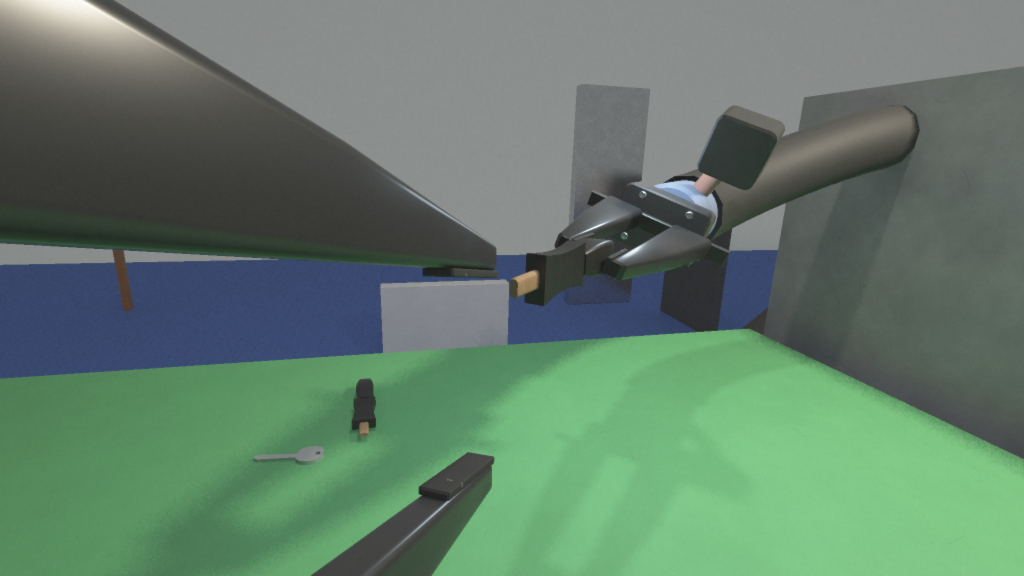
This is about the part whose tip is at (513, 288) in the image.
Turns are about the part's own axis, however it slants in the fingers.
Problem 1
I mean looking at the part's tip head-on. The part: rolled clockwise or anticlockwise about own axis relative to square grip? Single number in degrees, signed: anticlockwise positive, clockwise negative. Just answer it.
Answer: 19

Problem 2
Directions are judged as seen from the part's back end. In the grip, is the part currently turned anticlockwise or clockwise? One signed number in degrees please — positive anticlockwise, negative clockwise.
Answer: -19

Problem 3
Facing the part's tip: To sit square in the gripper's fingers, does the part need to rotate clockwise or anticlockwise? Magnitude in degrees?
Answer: Clockwise, 19°
